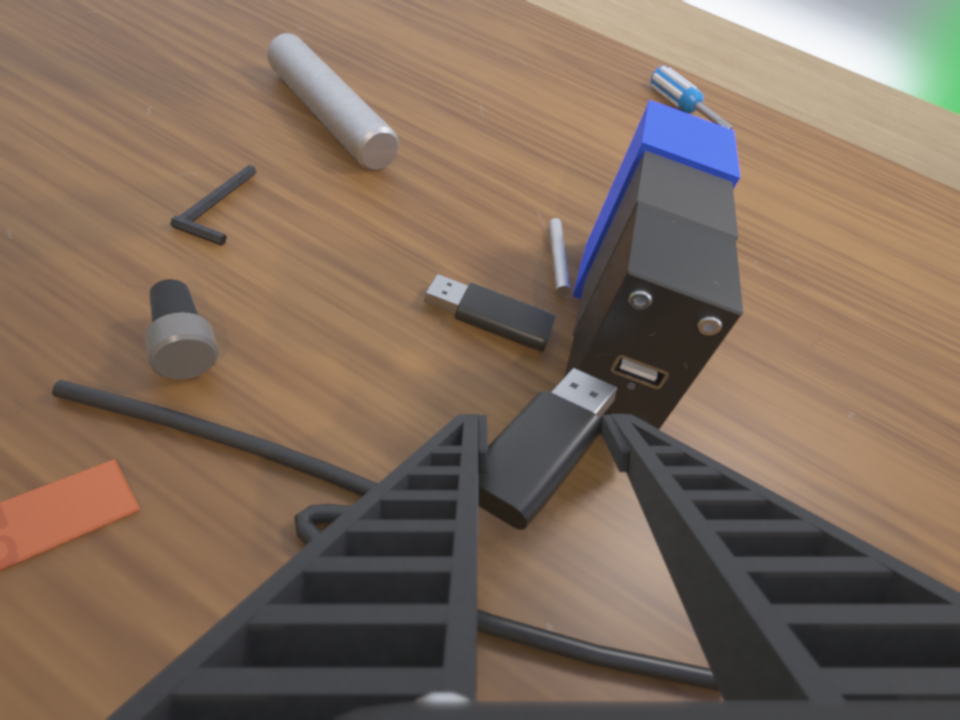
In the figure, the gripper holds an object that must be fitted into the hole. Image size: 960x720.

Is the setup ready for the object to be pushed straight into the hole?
Not yet. Tilt the object's rear end 21° right, pivoting on its tip. Twist it 15° clockwise, as seen from its rear end. Move the object 11 mm right and 3 mm to the far side. Then push it straight in.

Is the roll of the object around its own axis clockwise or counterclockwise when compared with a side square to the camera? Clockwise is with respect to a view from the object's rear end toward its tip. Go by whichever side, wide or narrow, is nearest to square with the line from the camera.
counterclockwise

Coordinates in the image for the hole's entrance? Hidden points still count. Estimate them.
(639, 372)

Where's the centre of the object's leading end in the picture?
(593, 383)

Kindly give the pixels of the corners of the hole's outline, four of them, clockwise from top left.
(620, 357), (666, 374), (657, 386), (613, 370)

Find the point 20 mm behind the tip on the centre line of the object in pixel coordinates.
(552, 432)

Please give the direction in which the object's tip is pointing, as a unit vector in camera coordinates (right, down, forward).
[0.59, -0.52, 0.62]

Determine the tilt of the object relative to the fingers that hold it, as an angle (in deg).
42

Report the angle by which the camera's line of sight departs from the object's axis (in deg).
46

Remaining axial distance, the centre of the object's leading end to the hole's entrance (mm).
11 mm

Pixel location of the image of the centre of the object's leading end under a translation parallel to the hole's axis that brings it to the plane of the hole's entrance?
(598, 356)

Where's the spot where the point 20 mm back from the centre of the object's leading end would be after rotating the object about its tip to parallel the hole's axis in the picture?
(583, 442)

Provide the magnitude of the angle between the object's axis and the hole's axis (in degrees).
21
